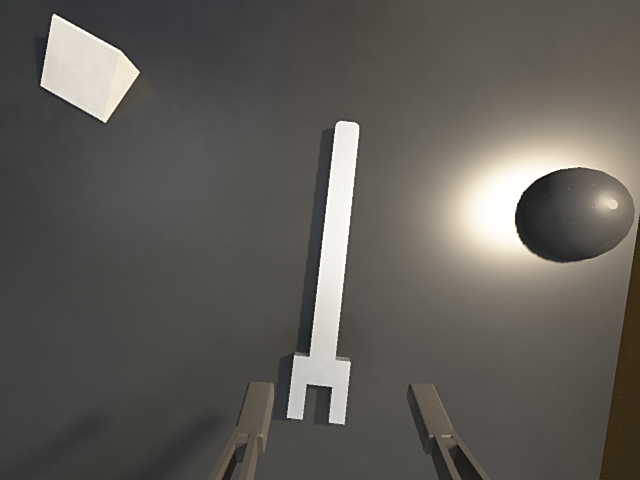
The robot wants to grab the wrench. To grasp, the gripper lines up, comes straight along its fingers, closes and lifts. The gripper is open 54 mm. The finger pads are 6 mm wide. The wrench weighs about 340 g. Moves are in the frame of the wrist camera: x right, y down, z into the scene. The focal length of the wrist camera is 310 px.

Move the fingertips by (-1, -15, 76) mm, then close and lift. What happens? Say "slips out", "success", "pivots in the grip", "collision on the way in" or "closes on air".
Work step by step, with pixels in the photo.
Open fingertips: (290, 310) and (373, 310)
Their height above the table: 23 mm
Way in: clear.
Between the pads: nothing. They close 13 mm short of it.
Answer: closes on air

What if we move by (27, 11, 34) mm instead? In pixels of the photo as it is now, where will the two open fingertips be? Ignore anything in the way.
(335, 378) and (440, 379)

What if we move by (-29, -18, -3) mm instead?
(199, 347) and (336, 348)
